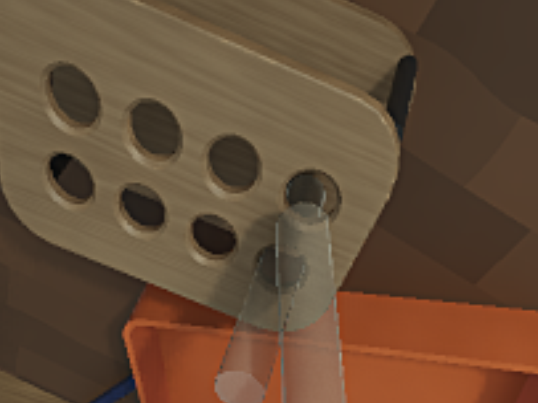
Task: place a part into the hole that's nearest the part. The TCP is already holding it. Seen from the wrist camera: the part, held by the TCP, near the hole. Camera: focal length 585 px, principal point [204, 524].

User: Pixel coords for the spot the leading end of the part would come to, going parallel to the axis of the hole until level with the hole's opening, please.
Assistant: [309, 199]
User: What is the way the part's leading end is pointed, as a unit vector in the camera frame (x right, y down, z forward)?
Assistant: [0.02, -0.91, 0.41]
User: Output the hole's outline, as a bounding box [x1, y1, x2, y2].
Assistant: [282, 173, 336, 227]
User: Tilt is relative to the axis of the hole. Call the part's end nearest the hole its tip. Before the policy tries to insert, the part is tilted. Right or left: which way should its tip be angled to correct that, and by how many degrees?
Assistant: Right, 16 degrees
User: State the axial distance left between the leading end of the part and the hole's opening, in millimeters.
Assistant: 10 mm
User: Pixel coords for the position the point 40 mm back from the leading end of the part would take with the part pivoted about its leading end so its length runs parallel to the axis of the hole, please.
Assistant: [261, 342]
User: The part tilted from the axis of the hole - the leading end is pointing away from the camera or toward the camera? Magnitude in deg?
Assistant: Toward, 4°
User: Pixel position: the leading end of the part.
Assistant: [301, 224]
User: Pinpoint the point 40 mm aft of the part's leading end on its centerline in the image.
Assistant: [311, 364]
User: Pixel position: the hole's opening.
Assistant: [308, 201]
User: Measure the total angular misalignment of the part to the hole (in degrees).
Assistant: 16°
